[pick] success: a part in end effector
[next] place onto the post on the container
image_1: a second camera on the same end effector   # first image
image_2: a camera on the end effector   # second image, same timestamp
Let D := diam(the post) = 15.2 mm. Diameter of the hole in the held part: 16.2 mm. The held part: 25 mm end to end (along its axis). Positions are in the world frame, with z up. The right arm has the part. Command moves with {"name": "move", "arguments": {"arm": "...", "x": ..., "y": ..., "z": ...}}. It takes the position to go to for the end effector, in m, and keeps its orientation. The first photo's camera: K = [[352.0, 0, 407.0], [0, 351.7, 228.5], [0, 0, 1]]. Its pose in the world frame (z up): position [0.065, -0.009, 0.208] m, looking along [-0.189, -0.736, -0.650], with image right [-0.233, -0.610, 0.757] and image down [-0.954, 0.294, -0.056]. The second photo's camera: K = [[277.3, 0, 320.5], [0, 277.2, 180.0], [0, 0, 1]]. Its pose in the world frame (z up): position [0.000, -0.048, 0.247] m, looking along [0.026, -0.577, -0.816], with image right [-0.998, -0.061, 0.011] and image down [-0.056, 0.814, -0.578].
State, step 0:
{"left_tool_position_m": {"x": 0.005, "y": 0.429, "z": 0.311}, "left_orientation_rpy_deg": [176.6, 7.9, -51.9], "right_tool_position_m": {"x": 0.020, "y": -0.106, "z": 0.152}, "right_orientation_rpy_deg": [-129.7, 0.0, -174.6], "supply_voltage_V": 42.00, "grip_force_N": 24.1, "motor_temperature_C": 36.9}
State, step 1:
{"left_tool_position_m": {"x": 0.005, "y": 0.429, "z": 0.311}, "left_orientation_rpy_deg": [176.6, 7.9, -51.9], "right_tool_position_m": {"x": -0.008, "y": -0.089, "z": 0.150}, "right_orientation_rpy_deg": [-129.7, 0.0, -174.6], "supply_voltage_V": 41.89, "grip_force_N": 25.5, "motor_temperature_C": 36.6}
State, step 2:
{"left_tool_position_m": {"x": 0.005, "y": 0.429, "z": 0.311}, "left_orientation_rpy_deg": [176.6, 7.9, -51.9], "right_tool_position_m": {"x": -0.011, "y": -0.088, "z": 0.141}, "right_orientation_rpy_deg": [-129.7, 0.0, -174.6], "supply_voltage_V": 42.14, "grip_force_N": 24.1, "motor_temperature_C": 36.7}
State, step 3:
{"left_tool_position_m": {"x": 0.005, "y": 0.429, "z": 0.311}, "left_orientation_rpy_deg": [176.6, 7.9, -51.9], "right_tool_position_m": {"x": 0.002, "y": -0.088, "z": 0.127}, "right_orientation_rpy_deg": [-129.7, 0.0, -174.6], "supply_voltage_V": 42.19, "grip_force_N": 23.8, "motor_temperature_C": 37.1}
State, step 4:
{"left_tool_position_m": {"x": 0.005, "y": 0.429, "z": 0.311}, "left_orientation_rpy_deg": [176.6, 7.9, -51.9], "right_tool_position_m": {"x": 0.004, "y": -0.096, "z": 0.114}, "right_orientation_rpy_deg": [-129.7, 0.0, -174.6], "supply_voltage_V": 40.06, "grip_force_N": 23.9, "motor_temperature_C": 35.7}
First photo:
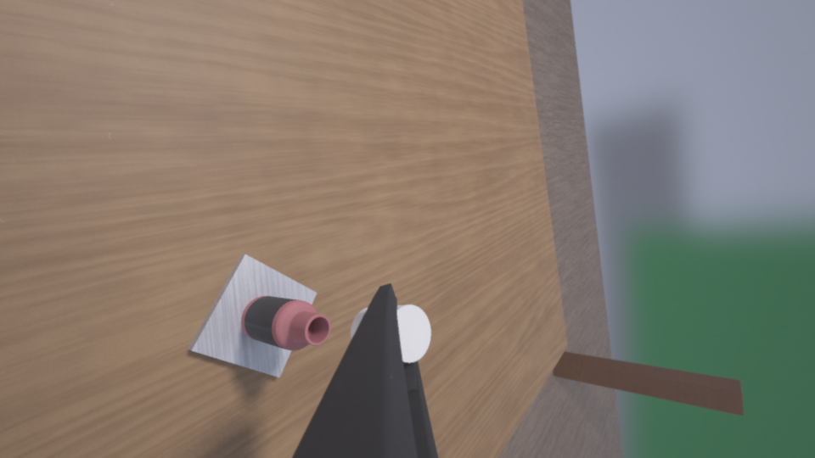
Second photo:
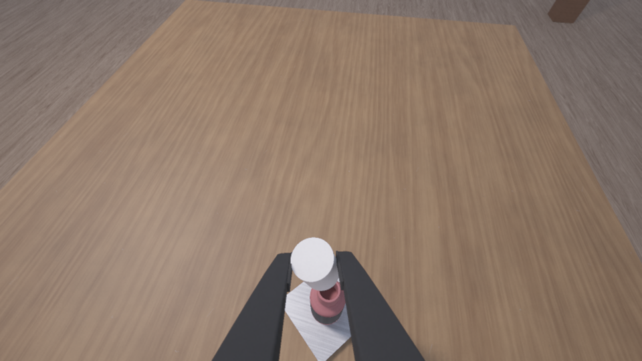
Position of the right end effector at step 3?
{"x": 0.002, "y": -0.088, "z": 0.127}
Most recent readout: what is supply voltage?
40.06 V
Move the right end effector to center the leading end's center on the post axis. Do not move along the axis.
{"name": "move", "arguments": {"arm": "right", "x": -0.001, "y": -0.096, "z": 0.114}}
